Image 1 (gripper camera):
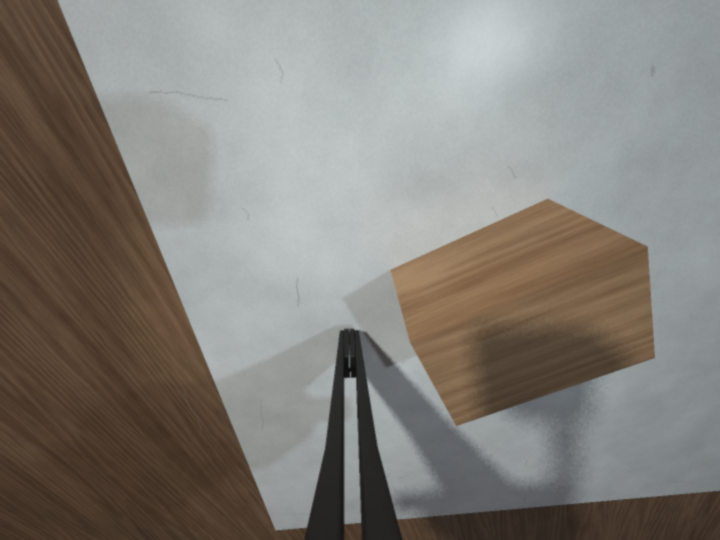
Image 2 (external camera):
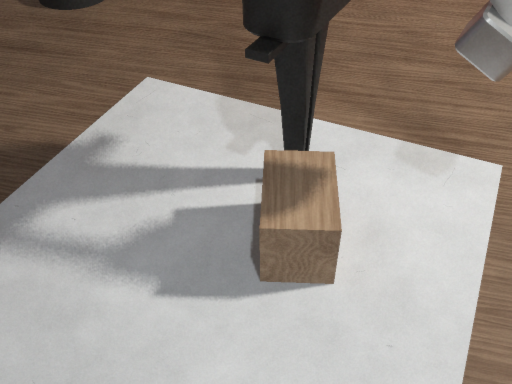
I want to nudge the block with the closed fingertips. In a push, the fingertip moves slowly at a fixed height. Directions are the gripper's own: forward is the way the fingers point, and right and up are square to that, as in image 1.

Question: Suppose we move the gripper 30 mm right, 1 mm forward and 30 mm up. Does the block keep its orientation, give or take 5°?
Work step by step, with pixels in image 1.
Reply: The push goes from (349, 338) to (412, 286).
In image 1, it goes mostly right.
The center of mass is at (503, 307). Projected to the push's height, it's at (484, 281).
The push's line passes above the center of mass.
Pushing right, above the center of mass, turns it clockwise.
Answer: No
